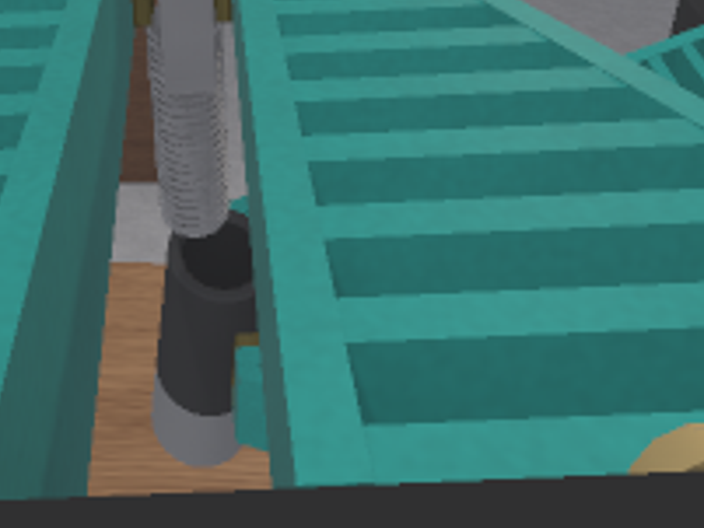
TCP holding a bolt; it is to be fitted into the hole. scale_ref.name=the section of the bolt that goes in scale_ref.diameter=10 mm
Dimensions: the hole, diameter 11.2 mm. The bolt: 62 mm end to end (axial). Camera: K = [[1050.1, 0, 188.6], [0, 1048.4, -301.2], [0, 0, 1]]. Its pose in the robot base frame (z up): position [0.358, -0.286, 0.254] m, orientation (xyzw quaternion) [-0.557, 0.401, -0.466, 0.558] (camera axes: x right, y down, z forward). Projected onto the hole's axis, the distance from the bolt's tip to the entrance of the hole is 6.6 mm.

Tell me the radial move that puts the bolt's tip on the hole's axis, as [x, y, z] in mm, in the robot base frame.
[0.3, -4.3, -0.4]

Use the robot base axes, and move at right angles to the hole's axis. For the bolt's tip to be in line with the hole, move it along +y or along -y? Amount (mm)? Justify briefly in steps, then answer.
Move right ≈ 4.3 mm, along [0.18, -0.98, -0.05]
Move farther from the camera ≈ -0.5 mm, along [0.89, 0.14, 0.44]
y: 4.3 × -0.98 + -0.5 × 0.14 = -4.3 mm
=> 4.3 mm -y

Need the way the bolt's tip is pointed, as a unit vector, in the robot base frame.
[0.46, 0.00, -0.89]

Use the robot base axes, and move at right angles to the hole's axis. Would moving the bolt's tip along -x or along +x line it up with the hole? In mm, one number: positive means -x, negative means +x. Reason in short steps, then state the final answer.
Move right ≈ 4.3 mm, along [0.18, -0.98, -0.05]
Move farther from the camera ≈ -0.5 mm, along [0.89, 0.14, 0.44]
x: 4.3 × 0.18 + -0.5 × 0.89 = 0.3 mm
=> -0.3

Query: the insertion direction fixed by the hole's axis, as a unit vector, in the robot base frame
[0.43, 0.12, -0.89]

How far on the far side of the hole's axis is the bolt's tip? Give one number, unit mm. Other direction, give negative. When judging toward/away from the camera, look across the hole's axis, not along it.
0.5

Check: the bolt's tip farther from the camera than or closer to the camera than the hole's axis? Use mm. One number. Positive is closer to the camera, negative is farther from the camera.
-0.5

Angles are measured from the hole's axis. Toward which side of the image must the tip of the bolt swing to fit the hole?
Left

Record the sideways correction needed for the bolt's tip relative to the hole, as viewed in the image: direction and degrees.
Left, 7°

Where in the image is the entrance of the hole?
(221, 250)

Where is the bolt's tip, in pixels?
(195, 209)

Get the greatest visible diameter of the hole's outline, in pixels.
79

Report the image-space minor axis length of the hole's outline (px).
67

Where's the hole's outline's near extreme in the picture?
(217, 285)

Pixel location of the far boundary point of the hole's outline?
(224, 218)

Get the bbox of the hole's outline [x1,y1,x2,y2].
[182, 217, 260, 286]

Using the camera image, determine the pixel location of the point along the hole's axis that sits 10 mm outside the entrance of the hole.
(228, 199)

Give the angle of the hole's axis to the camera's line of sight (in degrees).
39

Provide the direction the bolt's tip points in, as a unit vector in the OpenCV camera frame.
[0.05, 0.92, 0.39]

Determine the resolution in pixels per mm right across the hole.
7.1

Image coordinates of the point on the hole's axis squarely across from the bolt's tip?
(225, 217)

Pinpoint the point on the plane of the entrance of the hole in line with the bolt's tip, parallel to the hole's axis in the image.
(191, 242)
